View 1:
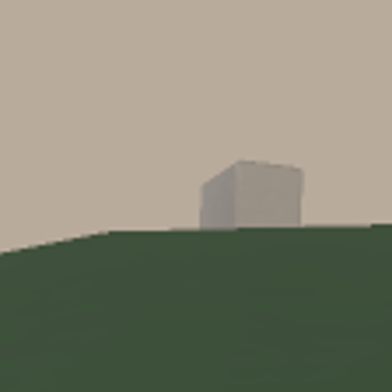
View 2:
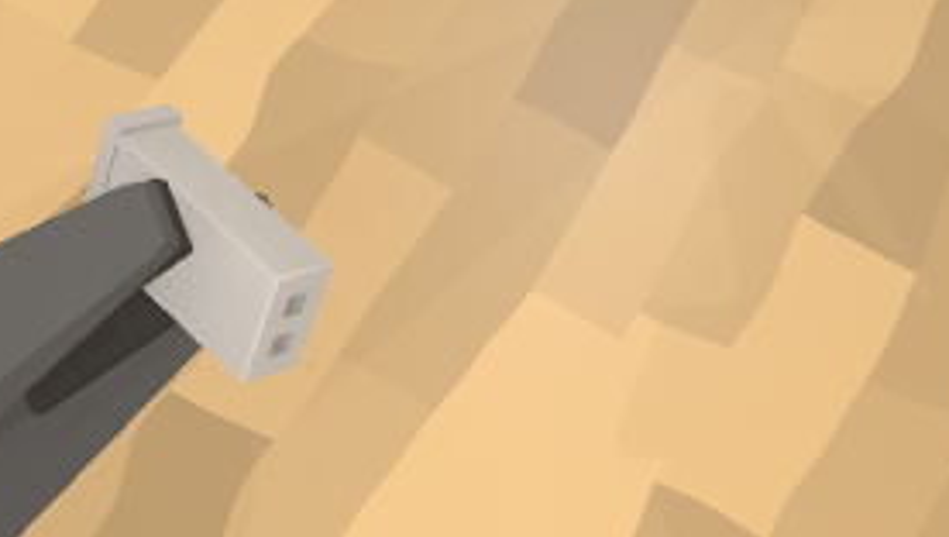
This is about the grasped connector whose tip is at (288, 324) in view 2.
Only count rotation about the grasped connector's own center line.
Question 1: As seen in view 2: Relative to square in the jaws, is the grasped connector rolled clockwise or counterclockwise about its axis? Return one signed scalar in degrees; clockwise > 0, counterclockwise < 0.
-17

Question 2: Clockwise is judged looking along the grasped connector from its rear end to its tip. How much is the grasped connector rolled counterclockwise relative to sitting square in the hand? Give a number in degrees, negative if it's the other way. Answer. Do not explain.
-17

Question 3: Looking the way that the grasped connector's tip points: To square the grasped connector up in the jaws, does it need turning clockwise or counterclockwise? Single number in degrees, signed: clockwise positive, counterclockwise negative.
-17
